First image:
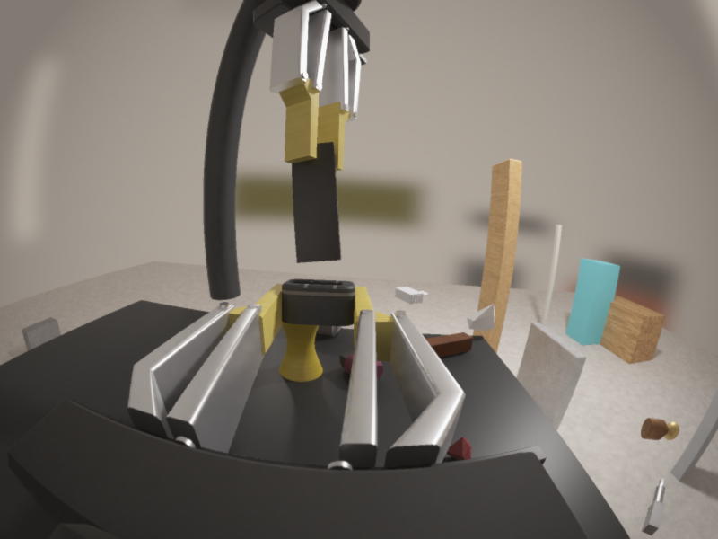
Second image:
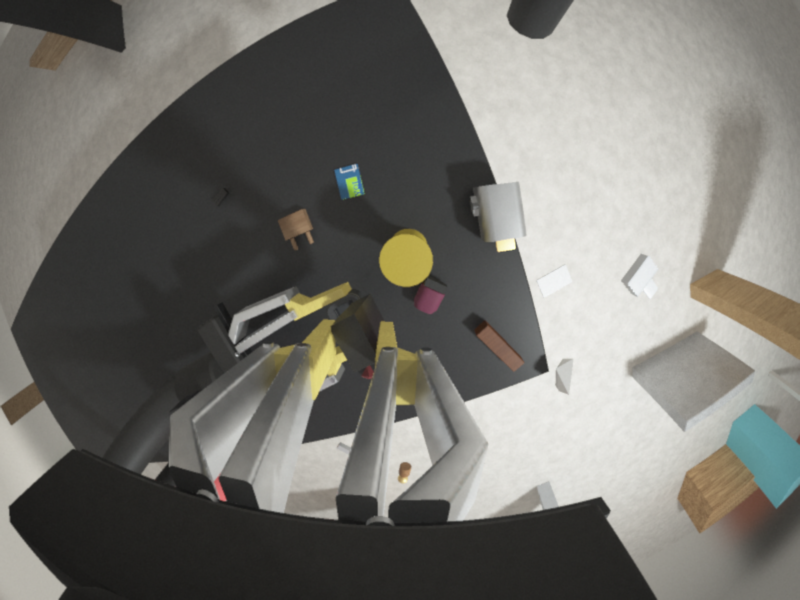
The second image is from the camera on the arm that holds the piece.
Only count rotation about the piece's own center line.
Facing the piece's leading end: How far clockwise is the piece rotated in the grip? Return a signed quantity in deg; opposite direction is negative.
+29
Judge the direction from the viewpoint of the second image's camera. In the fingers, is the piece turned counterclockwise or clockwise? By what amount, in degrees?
counterclockwise, 29 degrees
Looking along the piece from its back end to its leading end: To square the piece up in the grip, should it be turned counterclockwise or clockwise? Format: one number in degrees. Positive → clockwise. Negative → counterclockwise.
+29
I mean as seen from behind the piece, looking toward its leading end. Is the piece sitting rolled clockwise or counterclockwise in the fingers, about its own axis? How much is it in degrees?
counterclockwise, 29 degrees
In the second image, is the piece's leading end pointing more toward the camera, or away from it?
away
